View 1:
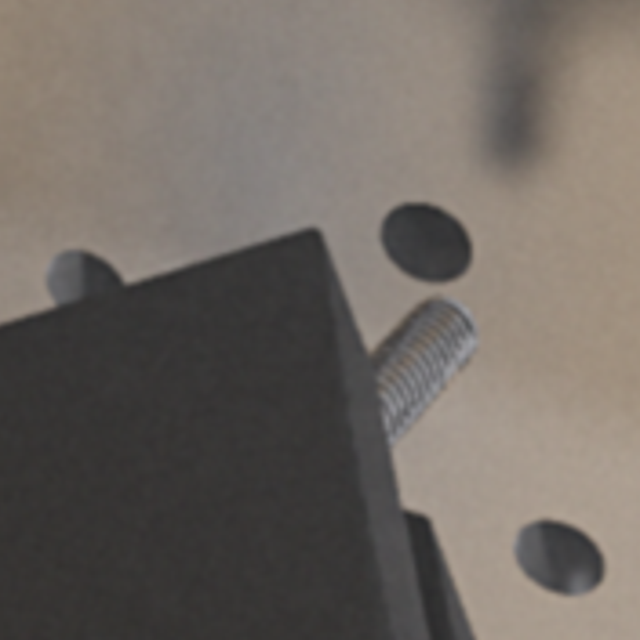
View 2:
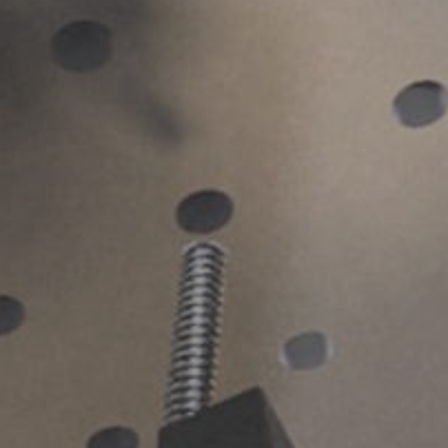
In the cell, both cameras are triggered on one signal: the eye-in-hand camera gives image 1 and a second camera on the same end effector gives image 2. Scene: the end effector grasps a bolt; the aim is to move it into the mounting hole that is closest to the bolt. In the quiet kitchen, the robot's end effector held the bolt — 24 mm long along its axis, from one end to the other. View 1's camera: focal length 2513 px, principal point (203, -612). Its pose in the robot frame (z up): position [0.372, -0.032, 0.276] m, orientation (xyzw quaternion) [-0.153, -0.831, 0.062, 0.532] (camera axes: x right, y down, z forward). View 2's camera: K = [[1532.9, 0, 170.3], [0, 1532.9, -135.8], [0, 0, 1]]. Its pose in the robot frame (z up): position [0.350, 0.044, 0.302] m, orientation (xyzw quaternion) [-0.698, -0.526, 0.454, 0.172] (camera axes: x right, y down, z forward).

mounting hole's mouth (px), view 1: (426, 243)
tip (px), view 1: (446, 329)
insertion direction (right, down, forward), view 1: [0.34, -0.32, 0.88]
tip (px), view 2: (205, 253)
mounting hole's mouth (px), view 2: (204, 212)
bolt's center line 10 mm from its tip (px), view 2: (190, 393)
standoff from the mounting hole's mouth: 6 mm
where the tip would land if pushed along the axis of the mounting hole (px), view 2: (189, 188)
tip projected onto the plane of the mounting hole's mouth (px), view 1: (481, 238)

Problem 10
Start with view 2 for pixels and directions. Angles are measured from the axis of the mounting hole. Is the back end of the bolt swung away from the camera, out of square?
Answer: Yes

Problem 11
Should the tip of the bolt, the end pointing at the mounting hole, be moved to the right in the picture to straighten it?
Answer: No

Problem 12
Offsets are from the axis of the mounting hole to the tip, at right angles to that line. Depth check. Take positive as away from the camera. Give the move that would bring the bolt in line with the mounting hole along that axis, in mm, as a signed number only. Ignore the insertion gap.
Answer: +2

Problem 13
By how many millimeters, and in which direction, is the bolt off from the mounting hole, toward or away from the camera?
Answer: 2 mm toward the camera
